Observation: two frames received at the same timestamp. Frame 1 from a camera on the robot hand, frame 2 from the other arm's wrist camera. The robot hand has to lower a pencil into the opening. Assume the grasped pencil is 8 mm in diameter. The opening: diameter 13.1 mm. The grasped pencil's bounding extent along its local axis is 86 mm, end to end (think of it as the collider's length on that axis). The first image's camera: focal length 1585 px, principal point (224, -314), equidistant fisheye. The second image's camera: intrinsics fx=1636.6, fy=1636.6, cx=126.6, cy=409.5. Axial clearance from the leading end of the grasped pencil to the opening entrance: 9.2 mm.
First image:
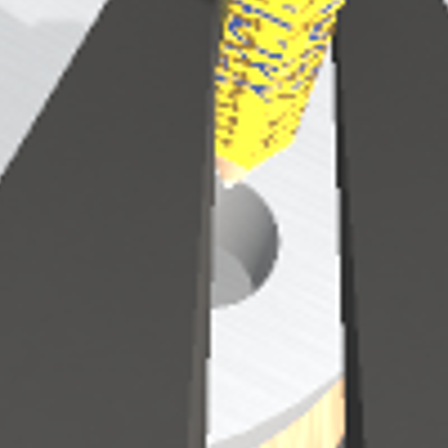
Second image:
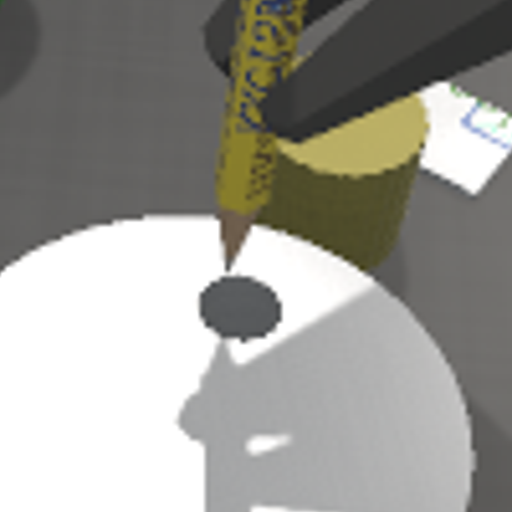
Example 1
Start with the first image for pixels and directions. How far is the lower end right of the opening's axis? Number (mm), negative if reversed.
0.4
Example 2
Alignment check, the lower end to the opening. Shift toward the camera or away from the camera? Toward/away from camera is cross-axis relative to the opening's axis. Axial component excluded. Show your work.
The first image: lower end at (228, 183), opening at (207, 240)
The second image: lower end at (227, 271), opening at (239, 307)
Let g be the gap along the axis, d the offset away from the first image's camera, and s the offset to the right in the first image
s ≈ 0.4 mm
In the first image it looks 5.3 mm out along the axis: 0.27 g + 0.96 d - 0.01 s = 5.3
In the second image it looks 4.9 mm out along the axis: 0.64 g - 0.4 d + 0.66 s = 4.9
Solving: g = 9.1 mm, d = 3.0 mm
=> toward
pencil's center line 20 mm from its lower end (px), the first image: (249, 106)
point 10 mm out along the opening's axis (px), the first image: (215, 210)
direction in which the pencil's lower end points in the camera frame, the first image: [-0.08, 0.57, 0.82]
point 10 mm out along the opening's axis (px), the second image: (247, 265)
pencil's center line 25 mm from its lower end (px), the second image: (247, 151)
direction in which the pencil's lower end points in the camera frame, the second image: [-0.06, 0.58, 0.81]
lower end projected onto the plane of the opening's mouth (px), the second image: (221, 310)
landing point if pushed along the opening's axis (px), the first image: (220, 212)
